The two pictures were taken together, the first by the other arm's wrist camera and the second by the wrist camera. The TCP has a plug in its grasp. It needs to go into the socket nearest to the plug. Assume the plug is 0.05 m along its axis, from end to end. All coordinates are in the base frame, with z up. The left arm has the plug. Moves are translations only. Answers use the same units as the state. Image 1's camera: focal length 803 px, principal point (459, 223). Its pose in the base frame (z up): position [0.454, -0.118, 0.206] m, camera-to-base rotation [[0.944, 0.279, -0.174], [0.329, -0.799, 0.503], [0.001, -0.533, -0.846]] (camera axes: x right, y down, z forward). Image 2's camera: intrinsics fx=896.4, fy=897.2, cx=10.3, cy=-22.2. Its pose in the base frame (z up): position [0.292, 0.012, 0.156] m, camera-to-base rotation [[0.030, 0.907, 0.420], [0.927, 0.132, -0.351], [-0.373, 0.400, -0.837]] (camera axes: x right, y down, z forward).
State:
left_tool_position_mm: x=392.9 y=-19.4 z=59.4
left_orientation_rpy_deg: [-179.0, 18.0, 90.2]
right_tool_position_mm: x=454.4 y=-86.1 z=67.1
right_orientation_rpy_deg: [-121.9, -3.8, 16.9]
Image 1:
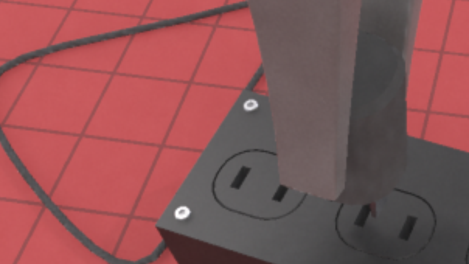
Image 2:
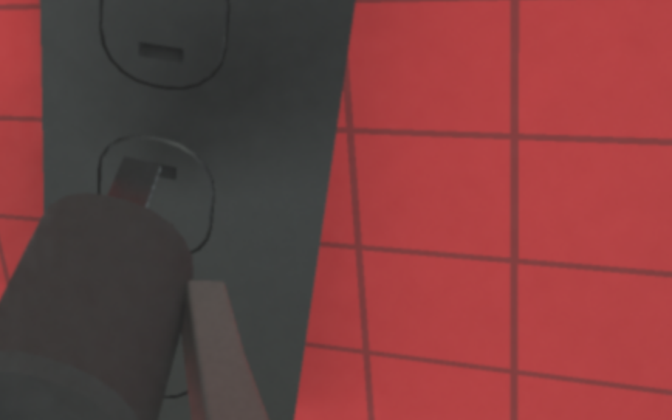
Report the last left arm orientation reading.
[-179.0, 18.0, 90.2]

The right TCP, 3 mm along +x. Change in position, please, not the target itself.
x=3.0 y=0.0 z=0.0
